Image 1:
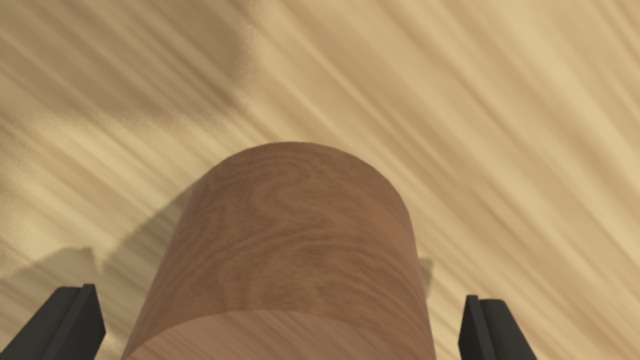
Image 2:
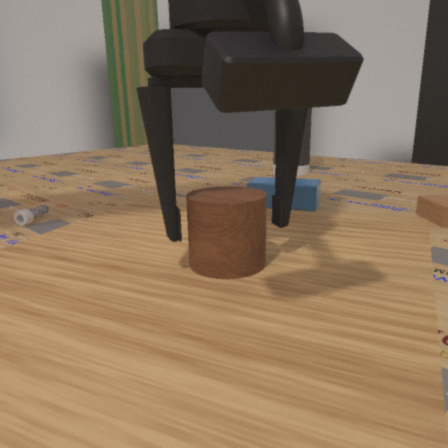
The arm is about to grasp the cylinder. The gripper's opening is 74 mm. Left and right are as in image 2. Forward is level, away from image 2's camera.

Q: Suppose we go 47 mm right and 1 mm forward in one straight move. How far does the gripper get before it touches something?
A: About 9 mm
